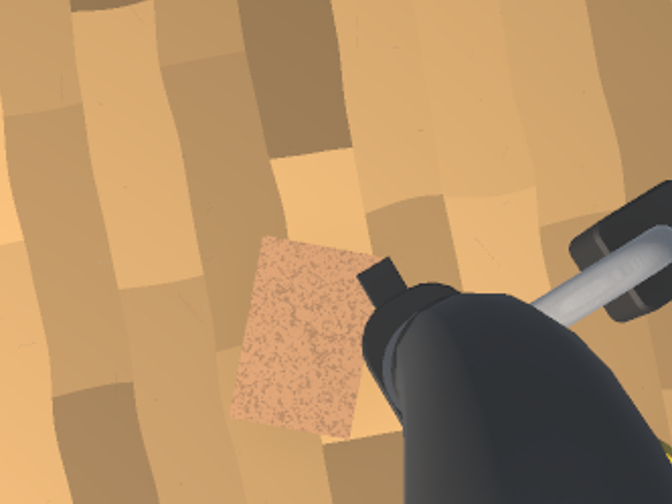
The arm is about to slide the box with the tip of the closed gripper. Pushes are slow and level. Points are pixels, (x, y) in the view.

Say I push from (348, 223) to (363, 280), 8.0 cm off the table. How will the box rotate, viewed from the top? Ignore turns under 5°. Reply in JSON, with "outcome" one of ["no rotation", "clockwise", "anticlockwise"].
{"outcome": "clockwise"}
